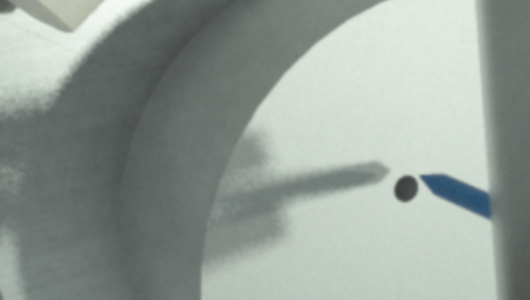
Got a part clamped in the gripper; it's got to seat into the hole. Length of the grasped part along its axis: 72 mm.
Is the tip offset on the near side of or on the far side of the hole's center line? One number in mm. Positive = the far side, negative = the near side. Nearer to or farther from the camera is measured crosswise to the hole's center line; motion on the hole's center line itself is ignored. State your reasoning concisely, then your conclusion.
Tip at x=420, y=176, hole at x=406, y=188
Gap along the axis ≈ 5.2 mm
Pushed straight in, it lands at x=401, y=168
Its miss has a component of 12.4 px to the near side
Scale that way ≈ 5.4 px/mm
Offset = 12.4 / 5.4 = 2.3 mm
=> -2.3
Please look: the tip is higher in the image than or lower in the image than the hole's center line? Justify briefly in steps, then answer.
Tip at x=420, y=176, hole at x=406, y=188
Gap along the axis ≈ 5.2 mm
Pushed straight in, it lands at x=401, y=168
Its miss has a component of 17.1 px toward the top of the picture
Scale that way ≈ 6.31 px/mm
Offset = 17.1 / 6.31 = 2.7 mm
=> higher
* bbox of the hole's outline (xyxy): [393, 175, 418, 202]
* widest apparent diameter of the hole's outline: 28 px
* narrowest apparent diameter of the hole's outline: 24 px
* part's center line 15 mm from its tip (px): x=478, y=201
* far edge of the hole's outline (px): x=417, y=193
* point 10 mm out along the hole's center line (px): x=442, y=205
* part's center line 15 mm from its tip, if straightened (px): x=479, y=202
